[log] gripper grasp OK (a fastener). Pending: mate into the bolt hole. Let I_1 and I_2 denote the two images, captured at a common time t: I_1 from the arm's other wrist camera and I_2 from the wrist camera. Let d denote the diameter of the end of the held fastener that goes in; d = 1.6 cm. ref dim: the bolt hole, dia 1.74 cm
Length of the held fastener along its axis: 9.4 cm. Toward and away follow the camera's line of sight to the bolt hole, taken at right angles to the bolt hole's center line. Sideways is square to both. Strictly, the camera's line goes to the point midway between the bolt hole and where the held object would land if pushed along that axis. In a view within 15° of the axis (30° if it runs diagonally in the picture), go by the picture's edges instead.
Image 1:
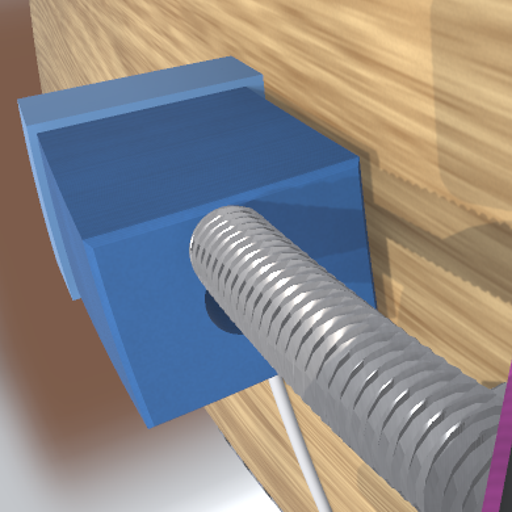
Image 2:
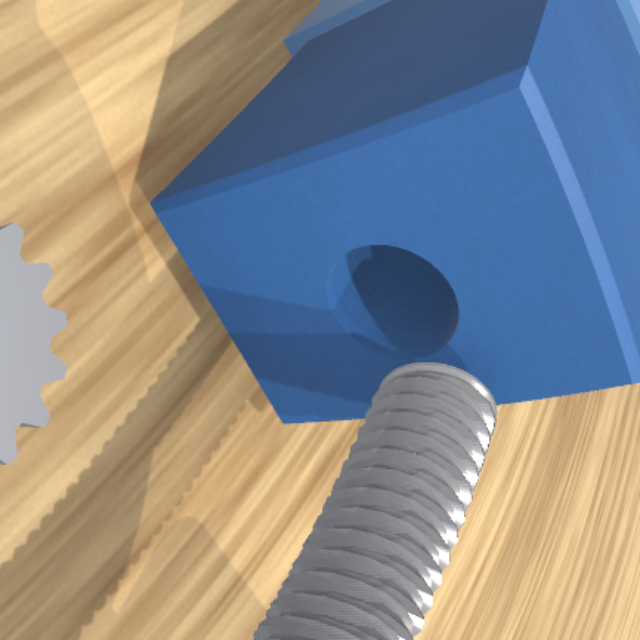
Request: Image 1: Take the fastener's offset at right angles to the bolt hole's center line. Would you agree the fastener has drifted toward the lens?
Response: Yes

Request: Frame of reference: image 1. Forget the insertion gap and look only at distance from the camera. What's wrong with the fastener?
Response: Too close to the camera.

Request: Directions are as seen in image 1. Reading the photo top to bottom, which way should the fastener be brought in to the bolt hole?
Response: Toward the bottom

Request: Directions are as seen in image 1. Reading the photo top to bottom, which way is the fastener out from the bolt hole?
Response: Toward the top

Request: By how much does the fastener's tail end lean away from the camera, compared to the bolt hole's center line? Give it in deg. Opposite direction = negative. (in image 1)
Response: -5

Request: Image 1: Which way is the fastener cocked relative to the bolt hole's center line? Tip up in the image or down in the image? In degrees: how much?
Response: 0 deg
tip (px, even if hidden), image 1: [230, 247]
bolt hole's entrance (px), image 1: [247, 293]
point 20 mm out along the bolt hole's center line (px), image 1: [299, 348]
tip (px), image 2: [437, 403]
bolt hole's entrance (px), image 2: [391, 304]
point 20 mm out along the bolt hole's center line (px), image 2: [322, 423]
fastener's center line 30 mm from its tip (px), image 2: [345, 619]
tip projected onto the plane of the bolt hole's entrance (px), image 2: [448, 380]
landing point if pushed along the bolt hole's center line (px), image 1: [221, 237]
